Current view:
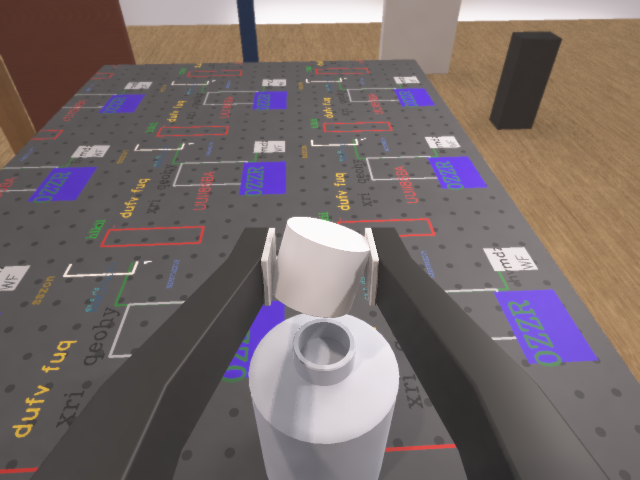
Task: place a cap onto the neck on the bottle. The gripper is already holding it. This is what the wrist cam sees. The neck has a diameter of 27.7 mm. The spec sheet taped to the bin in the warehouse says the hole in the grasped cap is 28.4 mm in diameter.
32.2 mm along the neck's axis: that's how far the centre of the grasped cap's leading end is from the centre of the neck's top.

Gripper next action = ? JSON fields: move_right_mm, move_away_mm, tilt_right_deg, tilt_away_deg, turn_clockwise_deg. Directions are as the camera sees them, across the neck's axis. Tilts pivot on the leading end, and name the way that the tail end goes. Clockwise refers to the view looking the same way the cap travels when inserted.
{"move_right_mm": 5.5, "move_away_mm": 2.0, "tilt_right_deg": -16, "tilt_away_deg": -22, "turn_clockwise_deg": 0}
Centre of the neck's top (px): [324, 342]
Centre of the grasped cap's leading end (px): [310, 295]
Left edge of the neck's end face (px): [293, 342]
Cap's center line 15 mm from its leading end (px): [321, 260]
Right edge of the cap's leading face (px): [350, 306]
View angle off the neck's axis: 36°
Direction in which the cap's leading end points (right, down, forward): [-0.28, 0.91, 0.29]
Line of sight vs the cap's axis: 66°
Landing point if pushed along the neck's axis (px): [311, 346]
